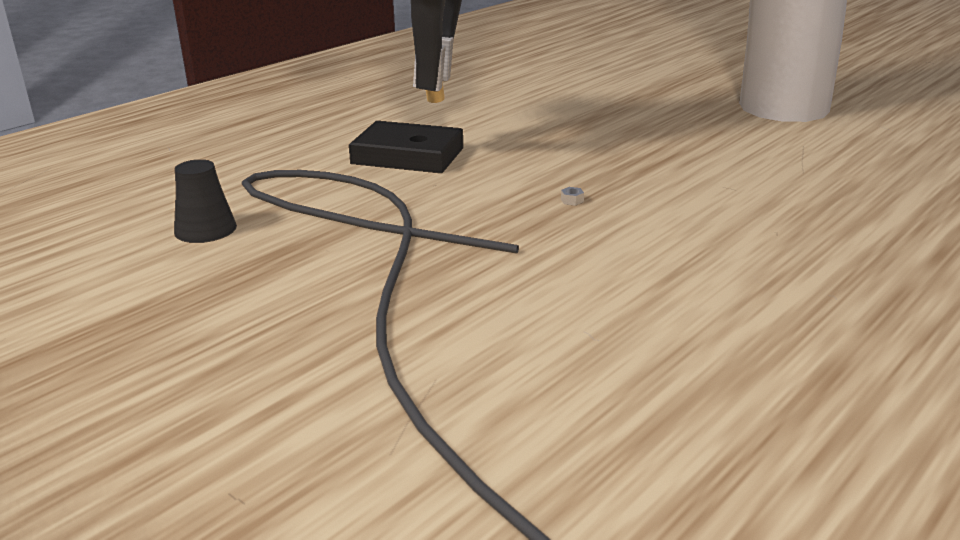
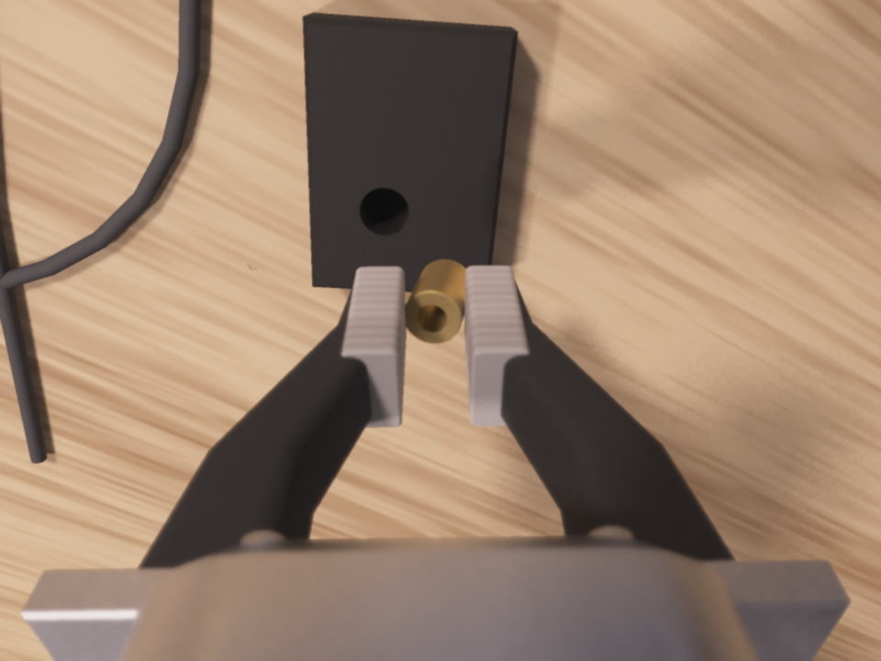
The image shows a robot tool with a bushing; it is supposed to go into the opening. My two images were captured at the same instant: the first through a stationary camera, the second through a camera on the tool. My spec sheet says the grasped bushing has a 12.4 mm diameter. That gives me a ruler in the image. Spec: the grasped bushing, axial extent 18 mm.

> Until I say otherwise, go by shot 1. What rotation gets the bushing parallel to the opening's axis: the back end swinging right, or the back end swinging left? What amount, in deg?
right, 4.9 degrees

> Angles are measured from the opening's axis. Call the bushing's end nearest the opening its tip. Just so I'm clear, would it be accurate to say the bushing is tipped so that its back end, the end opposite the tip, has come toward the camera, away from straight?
Yes

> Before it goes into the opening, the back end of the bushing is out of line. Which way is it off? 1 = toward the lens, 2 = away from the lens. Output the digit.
1

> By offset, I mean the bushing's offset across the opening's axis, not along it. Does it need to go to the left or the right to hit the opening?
left

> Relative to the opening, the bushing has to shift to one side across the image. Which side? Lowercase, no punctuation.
left

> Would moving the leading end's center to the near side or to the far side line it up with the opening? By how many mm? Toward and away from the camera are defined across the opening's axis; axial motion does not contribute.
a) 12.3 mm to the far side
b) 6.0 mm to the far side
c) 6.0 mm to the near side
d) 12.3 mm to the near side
d

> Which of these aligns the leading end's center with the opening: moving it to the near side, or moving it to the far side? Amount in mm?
near side, 12.3 mm
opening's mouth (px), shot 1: x=418, y=138
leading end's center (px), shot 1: x=435, y=98
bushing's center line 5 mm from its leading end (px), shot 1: x=434, y=92
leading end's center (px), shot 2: x=445, y=284
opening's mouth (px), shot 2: x=384, y=212
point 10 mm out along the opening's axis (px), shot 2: x=381, y=225
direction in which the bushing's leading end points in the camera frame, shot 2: [0.16, -0.45, 0.88]
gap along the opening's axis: 24.2 mm
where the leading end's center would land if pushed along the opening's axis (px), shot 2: x=444, y=245
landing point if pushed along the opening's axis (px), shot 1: x=437, y=131

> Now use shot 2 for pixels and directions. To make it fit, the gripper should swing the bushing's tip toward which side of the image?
Left

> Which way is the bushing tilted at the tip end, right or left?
Right
